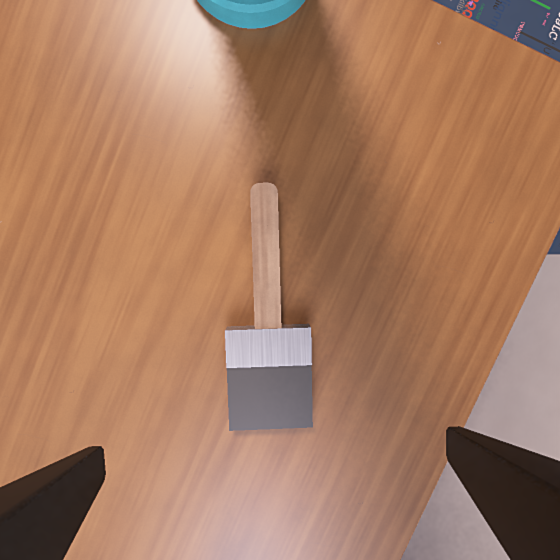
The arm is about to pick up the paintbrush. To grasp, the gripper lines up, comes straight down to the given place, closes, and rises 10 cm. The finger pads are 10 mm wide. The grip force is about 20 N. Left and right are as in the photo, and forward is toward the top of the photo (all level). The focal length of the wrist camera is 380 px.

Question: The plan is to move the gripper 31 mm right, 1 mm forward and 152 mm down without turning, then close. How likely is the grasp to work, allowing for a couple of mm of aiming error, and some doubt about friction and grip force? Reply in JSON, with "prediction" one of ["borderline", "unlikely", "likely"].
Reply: {"prediction": "unlikely"}

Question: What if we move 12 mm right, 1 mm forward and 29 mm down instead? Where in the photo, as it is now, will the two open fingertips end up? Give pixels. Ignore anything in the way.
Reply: [169, 415] and [441, 401]

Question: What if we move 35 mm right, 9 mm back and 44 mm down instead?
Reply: [234, 421] and [478, 408]

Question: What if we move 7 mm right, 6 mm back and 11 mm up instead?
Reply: [116, 504] and [488, 482]
